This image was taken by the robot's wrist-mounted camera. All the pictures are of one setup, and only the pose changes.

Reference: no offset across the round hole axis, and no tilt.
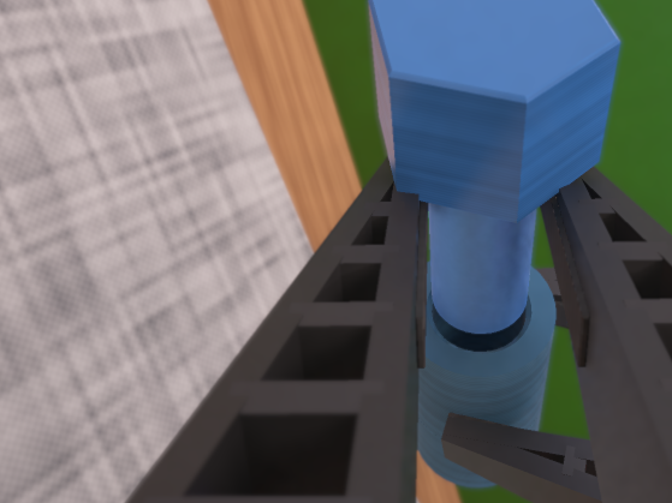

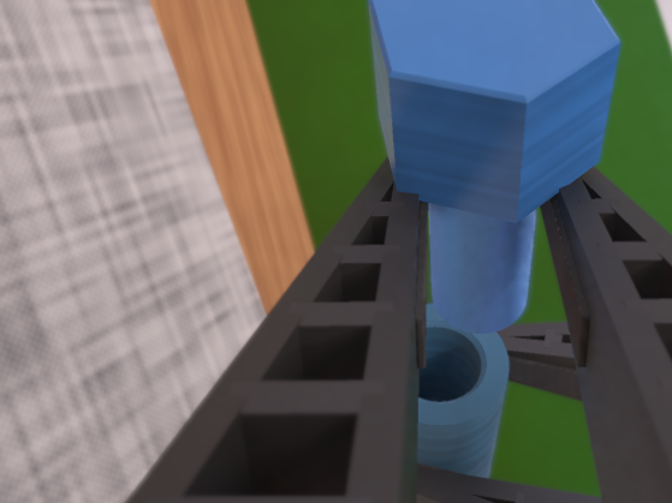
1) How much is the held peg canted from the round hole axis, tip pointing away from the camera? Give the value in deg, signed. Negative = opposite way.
5
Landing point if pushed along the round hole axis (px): (470, 361)

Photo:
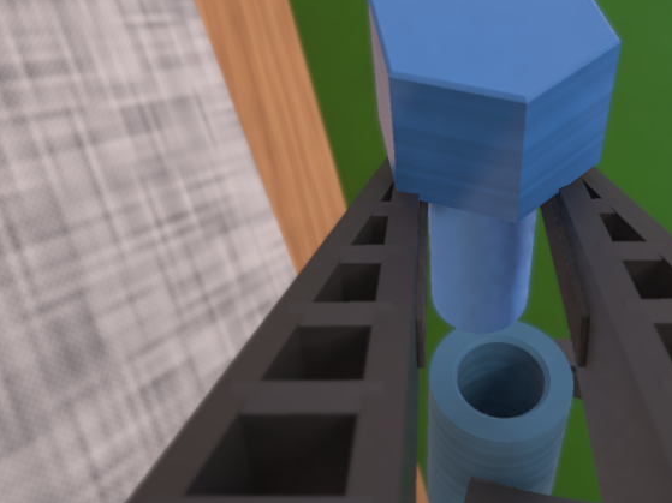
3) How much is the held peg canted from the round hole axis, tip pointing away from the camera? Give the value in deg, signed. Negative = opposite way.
5
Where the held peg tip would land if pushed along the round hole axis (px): (473, 366)

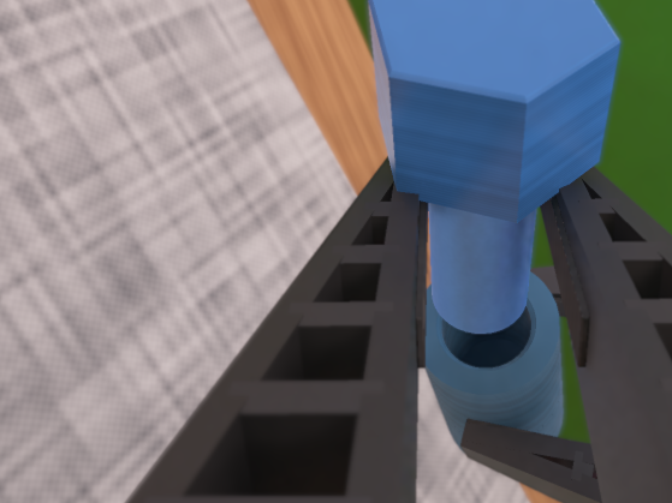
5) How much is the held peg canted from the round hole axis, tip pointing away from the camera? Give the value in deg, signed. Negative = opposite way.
-6
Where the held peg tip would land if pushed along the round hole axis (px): (485, 322)

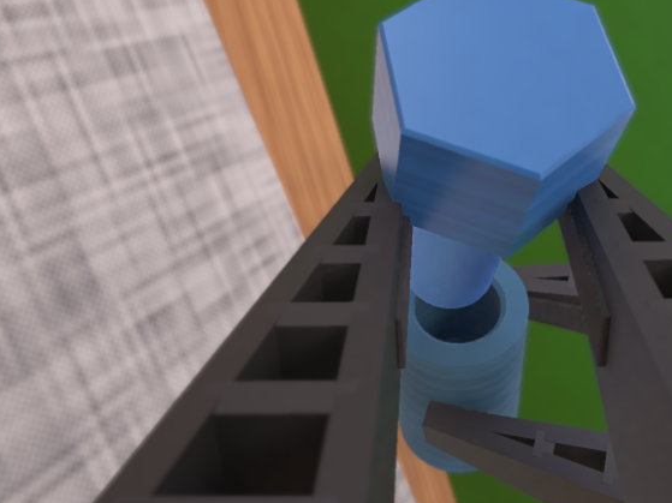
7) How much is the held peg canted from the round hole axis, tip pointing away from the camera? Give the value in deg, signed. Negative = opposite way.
13
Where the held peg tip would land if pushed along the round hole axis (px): (448, 305)

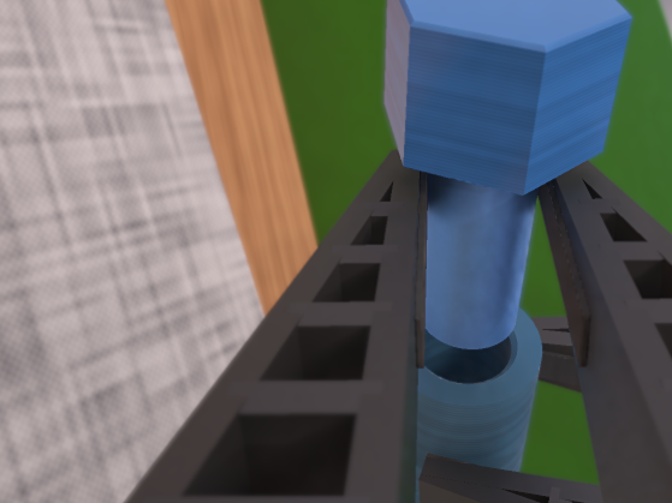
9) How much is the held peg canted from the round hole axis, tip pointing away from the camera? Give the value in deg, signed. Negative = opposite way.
0
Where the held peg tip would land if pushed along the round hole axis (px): (464, 340)

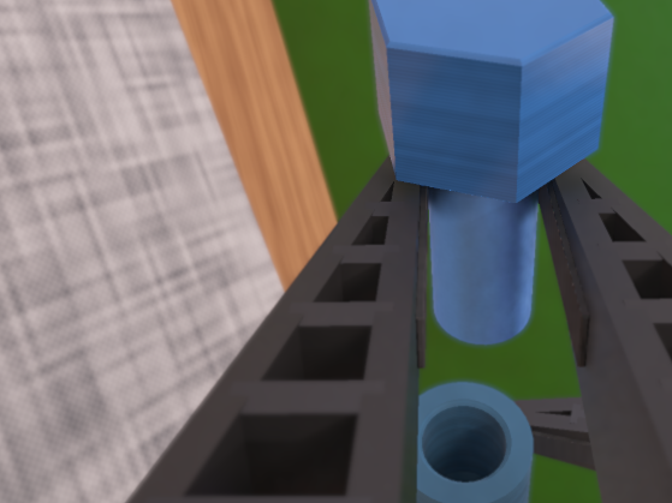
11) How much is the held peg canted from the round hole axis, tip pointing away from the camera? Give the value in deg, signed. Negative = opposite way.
0
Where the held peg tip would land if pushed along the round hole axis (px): (478, 433)

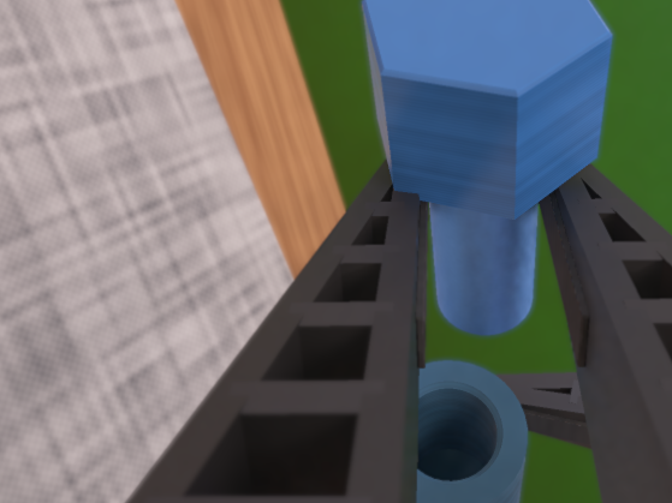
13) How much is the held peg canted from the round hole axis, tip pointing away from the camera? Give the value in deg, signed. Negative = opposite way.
-1
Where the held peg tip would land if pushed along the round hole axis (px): (482, 347)
